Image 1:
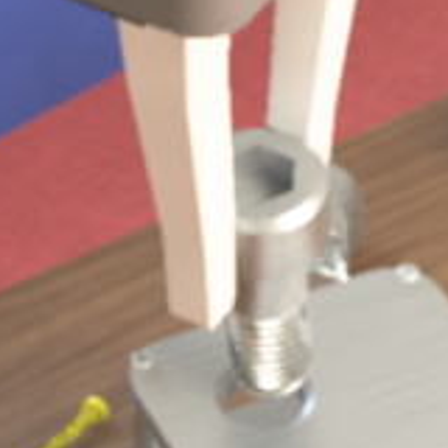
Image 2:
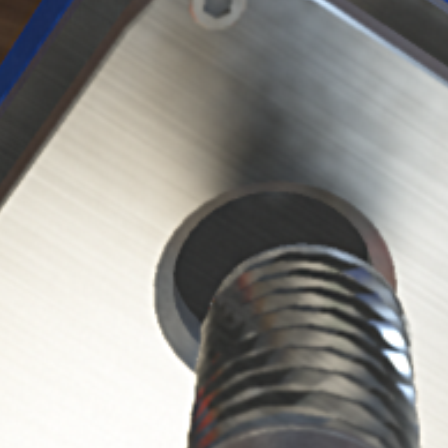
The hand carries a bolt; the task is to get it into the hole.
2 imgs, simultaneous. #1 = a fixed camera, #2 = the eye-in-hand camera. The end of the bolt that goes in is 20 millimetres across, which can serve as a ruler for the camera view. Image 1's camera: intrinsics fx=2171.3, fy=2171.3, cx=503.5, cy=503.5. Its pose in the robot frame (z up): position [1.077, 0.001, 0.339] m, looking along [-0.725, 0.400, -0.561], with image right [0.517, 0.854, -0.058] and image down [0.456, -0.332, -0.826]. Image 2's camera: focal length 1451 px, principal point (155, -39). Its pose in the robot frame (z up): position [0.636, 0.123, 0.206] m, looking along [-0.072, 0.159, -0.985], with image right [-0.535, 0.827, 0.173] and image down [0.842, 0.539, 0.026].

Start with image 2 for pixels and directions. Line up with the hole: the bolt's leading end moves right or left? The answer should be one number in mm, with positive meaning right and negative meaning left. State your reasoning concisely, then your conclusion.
Tip at (306, 332), hole at (274, 293)
Gap along the axis ≈ 7.5 mm
Pushed straight in, it lands at (299, 292)
Its miss has a component of 24.2 px right
Scale that way ≈ 9.98 px/mm
Offset = 24.2 / 9.98 = 2.4 mm
Answer: -2.4

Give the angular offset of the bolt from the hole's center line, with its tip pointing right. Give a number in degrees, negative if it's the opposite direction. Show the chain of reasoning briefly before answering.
Tip at (306, 332)
10 mm back along its center line: (304, 391)
If it were straight, that would be at (318, 392)
The difference has a component of 12.9 px left
At about 11.28 px/mm, that's 12.9 / 11.28 = 1.1 mm
Its back end leans asin(1.1 / 10) = 6° that way, so its tip points right
Answer: +6
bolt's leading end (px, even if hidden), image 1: (270, 366)
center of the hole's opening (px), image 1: (264, 394)
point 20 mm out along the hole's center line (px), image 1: (266, 337)
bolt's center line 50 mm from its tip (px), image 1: (261, 229)
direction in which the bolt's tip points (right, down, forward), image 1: [-0.05, 0.56, 0.82]
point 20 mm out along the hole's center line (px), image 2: (293, 408)
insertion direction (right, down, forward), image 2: [0.00, -0.28, 0.96]
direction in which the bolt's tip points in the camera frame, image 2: [0.12, -0.28, 0.95]
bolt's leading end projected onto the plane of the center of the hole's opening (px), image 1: (269, 387)

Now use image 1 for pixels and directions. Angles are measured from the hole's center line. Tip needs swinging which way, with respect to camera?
Toward the camera.
